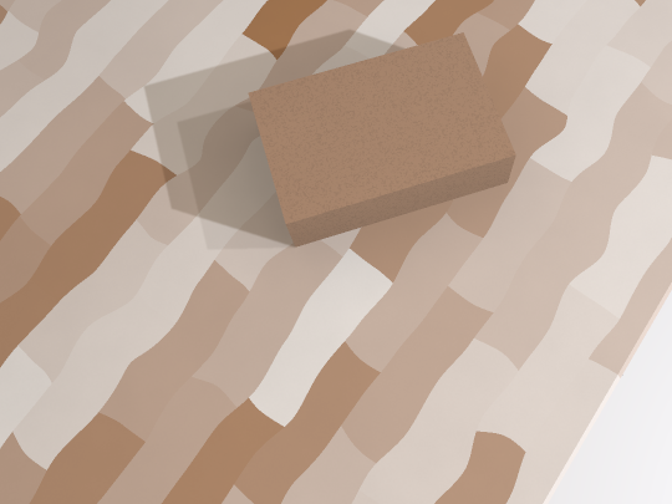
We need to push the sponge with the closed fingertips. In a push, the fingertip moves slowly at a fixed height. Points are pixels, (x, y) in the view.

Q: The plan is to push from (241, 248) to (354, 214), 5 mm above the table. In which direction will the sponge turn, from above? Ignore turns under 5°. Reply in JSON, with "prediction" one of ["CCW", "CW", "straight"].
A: {"prediction": "CCW"}
